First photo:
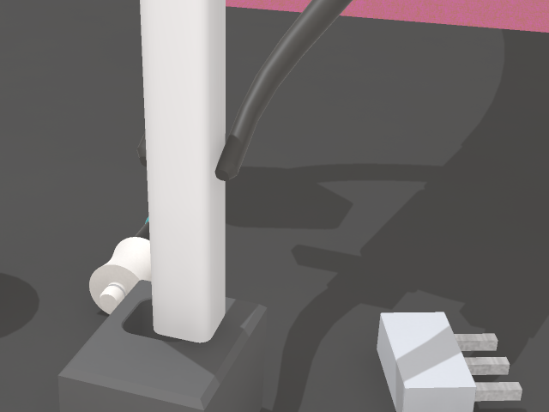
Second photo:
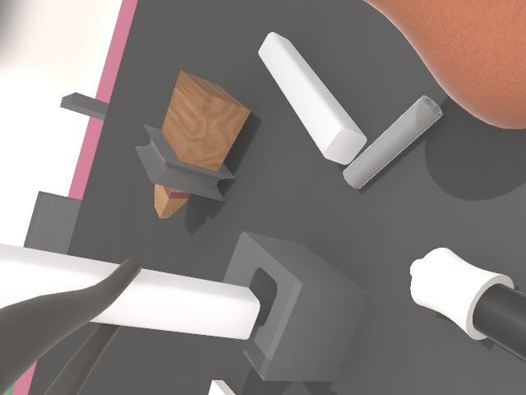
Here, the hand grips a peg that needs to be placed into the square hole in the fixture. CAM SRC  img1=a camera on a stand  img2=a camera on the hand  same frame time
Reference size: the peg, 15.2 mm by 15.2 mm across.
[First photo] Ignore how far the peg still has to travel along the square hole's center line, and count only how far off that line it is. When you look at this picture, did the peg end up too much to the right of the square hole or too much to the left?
right

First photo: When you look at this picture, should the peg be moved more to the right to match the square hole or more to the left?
left

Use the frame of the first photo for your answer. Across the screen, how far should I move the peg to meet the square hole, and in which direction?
6.6 mm to the left

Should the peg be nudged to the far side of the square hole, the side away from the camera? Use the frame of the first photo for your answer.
Yes

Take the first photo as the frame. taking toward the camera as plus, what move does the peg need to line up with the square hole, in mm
-3.7 mm

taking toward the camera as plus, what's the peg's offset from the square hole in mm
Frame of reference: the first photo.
+3.7 mm

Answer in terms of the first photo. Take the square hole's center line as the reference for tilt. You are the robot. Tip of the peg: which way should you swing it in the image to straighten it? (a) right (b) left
b

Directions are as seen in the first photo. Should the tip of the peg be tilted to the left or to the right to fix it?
The tip should be tilted to the left.

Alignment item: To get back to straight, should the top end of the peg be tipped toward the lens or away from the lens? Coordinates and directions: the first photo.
The top end should be tipped 4° away from the lens.
